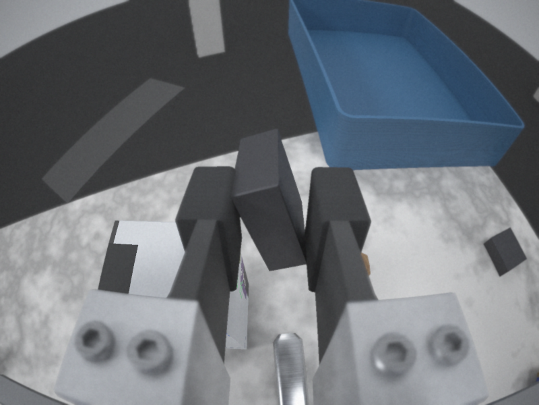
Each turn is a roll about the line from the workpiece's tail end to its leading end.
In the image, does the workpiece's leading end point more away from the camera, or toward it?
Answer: Away

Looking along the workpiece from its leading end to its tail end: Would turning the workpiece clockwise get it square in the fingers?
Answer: No

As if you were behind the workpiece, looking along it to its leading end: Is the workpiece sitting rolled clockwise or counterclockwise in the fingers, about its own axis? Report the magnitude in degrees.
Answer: Counterclockwise, 18°

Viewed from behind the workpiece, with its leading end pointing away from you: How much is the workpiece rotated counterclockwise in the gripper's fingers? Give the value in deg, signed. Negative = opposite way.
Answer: 18
